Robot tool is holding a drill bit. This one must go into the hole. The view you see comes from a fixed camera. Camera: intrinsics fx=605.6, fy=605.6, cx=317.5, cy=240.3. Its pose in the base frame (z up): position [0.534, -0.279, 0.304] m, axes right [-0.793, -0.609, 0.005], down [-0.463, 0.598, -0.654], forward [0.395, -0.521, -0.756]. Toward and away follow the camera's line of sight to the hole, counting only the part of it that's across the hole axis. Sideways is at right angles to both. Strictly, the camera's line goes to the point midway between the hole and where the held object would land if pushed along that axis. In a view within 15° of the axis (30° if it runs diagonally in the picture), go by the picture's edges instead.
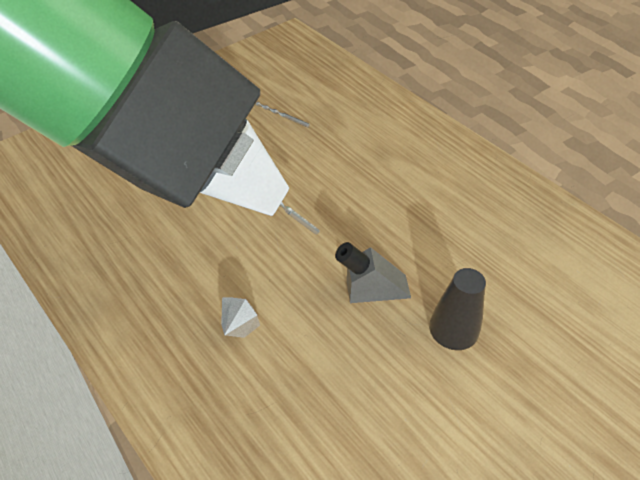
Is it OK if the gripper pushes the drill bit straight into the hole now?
Yes. It's lined up and straight, so push it straight in.

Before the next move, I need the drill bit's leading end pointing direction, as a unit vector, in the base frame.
[-0.46, -0.44, -0.77]

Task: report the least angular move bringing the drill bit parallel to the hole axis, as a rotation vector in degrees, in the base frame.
[0, 0, 0]
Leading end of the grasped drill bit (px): [317, 232]
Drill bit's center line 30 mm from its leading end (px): [280, 204]
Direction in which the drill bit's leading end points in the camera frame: [0.63, 0.46, 0.63]
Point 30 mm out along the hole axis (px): [310, 226]
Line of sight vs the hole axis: 48.4°
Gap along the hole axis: 24.1 mm
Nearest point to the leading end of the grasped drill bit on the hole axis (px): [317, 232]
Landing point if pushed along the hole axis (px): [344, 252]
